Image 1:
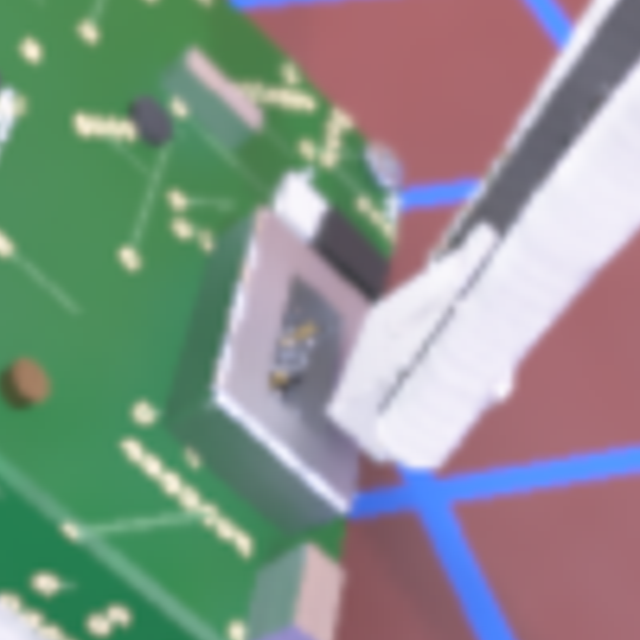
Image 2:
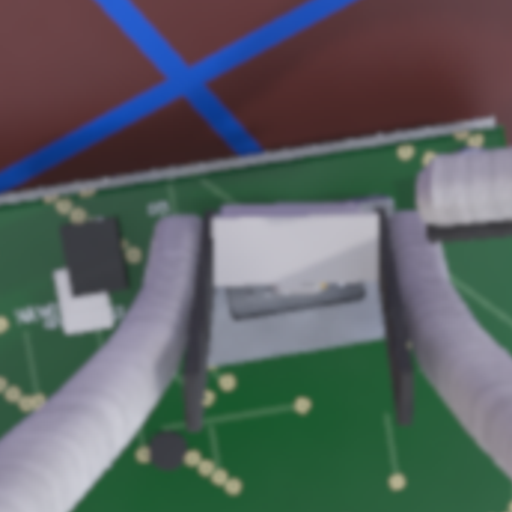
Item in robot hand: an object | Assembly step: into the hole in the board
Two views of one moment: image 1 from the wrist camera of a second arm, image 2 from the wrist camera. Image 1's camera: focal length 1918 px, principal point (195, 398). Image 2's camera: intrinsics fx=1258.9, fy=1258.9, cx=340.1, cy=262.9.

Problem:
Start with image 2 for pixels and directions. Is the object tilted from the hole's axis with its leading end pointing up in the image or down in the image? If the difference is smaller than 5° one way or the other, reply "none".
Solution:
none

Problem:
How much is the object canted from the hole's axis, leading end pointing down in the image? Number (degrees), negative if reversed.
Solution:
-4

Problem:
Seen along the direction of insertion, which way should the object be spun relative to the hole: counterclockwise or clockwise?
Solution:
It should be spun counterclockwise.

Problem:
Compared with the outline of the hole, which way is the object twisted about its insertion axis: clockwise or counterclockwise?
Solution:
It's twisted clockwise.

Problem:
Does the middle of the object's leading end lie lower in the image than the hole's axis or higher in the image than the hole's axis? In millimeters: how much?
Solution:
Higher, 6.8 mm

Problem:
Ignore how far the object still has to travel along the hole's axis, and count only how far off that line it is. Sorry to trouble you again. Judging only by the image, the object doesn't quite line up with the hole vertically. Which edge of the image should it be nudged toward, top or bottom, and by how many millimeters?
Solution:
Bottom, 6.8 mm

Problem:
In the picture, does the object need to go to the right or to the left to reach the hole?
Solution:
It needs to go to the right.

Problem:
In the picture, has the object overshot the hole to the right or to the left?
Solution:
It has overshot to the left.
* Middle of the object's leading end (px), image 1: (375, 384)
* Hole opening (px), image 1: (307, 352)
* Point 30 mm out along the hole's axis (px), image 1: (554, 203)
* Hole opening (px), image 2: (294, 282)
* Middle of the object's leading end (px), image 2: (290, 232)
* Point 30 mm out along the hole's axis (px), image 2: (298, 310)
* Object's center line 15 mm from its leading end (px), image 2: (296, 249)
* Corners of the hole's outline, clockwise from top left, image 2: (221, 263), (358, 242), (367, 300), (231, 322)
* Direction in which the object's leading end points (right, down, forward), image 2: [-0.09, -0.16, 0.98]
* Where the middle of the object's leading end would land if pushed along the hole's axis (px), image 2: (289, 231)
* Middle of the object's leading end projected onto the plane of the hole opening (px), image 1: (352, 397)
